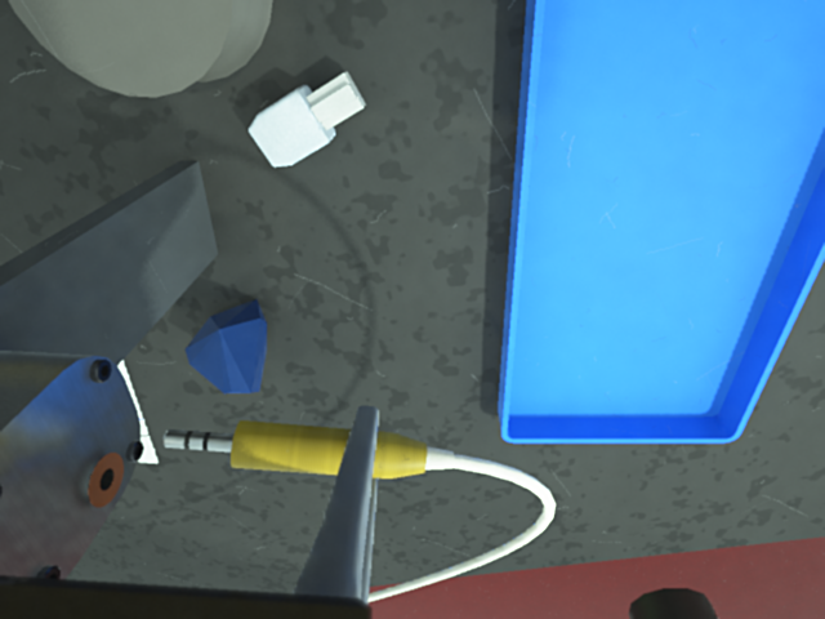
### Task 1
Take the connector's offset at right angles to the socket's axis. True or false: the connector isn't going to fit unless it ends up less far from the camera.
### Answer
True

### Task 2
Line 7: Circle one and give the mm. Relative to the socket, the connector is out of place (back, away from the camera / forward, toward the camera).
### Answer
Back, away from the camera, 0.9 mm

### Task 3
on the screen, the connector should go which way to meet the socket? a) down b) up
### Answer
a

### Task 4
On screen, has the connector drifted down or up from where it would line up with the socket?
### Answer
Up

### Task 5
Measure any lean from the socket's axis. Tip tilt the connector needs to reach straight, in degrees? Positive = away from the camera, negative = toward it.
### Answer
+8°

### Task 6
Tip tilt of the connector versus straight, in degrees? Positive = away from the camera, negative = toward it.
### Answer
-8°
